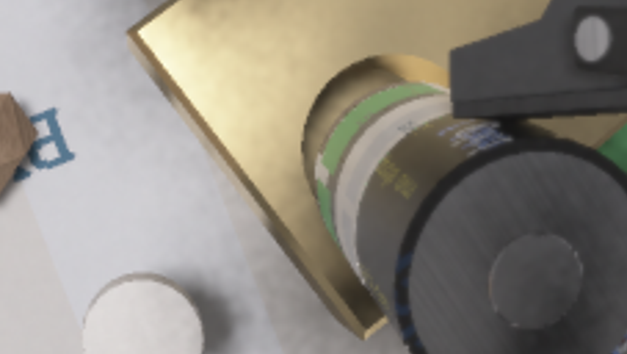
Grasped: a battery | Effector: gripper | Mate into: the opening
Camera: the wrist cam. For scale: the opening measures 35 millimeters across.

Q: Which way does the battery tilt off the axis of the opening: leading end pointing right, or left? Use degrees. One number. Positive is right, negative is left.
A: 0
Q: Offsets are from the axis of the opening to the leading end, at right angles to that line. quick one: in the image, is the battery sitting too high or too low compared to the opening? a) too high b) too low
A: b
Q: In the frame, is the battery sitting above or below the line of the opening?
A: Below
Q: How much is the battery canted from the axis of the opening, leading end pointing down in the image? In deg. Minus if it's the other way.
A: -11
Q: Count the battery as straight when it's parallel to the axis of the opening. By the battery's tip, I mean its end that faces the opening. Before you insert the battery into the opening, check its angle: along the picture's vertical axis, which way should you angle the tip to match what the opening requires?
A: Down
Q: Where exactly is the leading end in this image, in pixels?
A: [409, 178]
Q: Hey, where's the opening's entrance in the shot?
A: [395, 149]
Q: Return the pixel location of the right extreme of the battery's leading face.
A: [501, 178]
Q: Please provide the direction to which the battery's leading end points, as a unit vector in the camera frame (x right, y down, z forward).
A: [-0.08, -0.19, 0.98]
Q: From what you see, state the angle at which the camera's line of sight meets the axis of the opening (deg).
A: 14
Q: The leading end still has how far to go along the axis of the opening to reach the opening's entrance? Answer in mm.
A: Can't tell exactly from nearly end-on: about 9 to 30 mm. A side view would help.
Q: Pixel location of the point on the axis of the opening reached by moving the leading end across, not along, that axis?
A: [415, 147]
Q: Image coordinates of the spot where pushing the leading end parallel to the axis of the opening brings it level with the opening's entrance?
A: [390, 177]
